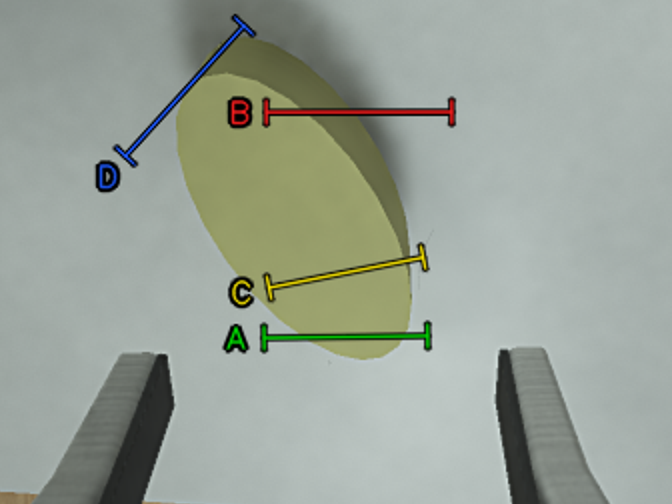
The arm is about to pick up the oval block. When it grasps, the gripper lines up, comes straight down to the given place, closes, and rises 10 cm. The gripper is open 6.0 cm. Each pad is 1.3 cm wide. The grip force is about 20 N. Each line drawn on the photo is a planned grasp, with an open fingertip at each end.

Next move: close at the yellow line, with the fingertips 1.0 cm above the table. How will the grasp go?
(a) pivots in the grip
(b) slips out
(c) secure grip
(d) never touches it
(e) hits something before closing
c
